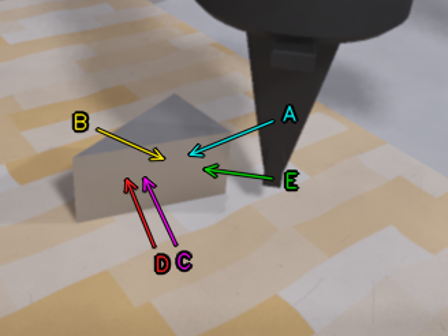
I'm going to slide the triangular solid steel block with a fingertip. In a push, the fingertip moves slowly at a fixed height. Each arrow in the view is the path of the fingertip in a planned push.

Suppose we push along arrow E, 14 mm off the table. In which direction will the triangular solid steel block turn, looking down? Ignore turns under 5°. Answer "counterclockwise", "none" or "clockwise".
none
